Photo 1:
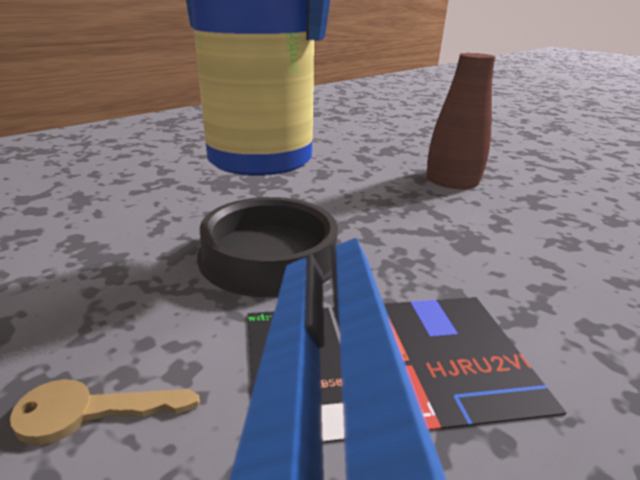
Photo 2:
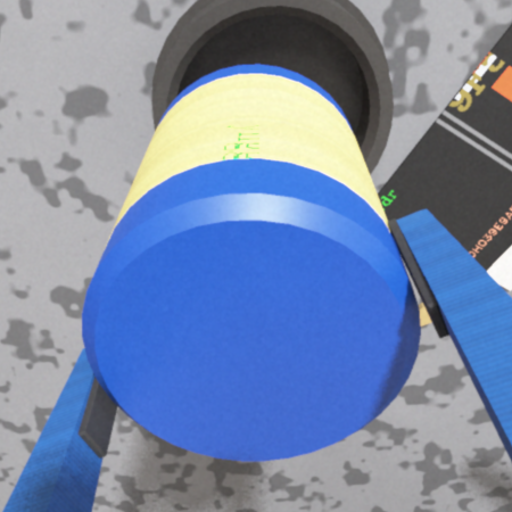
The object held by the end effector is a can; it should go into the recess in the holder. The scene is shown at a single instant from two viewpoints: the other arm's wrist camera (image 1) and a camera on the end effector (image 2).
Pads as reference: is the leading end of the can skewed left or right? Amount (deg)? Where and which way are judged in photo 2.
Right, 2°
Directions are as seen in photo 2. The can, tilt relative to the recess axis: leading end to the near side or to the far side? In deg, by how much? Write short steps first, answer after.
Leading end at (252, 166)
50 mm back along its center line: (249, 318)
If it were straight, that would be at (258, 315)
The difference has a component of 2.0 px to the far side
At about 6.31 px/mm, that's 2.0 / 6.31 = 0.3 mm
Its rear end leans asin(0.3 / 50) = 0° that way
=> 0°
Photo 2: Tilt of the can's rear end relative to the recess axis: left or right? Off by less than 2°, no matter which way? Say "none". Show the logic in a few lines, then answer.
Leading end at (252, 166)
50 mm back along its center line: (249, 318)
If it were straight, that would be at (258, 315)
The difference has a component of 9.5 px left
At about 7.81 px/mm, that's 9.5 / 7.81 = 1.2 mm
Its rear end leans asin(1.2 / 50) = 1° that way, so its leading end points right
=> none
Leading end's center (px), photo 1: (260, 159)
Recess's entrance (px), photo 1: (269, 224)
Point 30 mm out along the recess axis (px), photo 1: (268, 154)
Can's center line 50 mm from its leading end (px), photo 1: (254, 16)
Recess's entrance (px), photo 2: (272, 121)
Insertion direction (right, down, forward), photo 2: [0.02, -0.53, 0.85]
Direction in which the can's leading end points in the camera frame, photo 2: [0.04, -0.54, 0.84]
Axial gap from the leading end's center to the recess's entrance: 26.7 mm
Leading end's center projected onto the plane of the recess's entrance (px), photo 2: (251, 123)
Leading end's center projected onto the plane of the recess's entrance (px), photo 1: (261, 220)
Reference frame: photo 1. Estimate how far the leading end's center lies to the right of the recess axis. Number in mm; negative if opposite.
-3.3
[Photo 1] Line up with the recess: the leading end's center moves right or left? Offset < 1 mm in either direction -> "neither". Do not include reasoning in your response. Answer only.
Right
